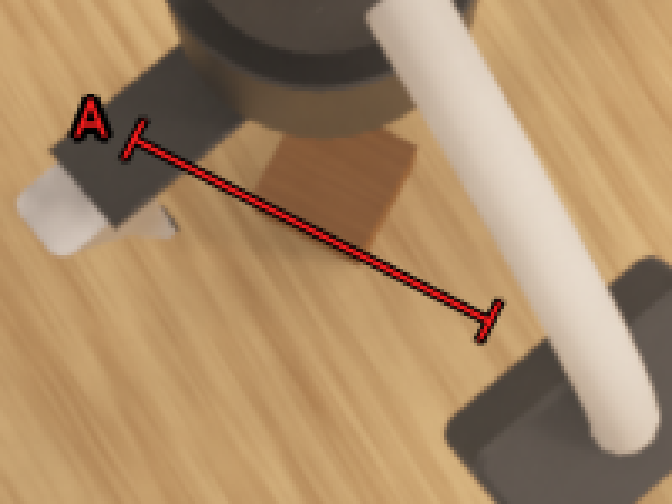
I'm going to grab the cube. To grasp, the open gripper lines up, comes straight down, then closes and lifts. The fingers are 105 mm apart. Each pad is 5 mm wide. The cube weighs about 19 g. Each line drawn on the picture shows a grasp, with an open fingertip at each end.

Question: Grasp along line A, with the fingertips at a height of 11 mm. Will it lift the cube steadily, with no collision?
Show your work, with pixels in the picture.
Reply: Open fingertips: (133, 139) and (489, 321)
Way in: clear.
The fingers overlap it by 21 mm from their tips.
Width at the pads: 31 mm
Once gripped, the pads press on it head-on.
Weight: about 19 g
Center of mass: (334, 180), 15 mm horizontally from the middle of where it's gripped
The pads can hold that.
Answer: Yes
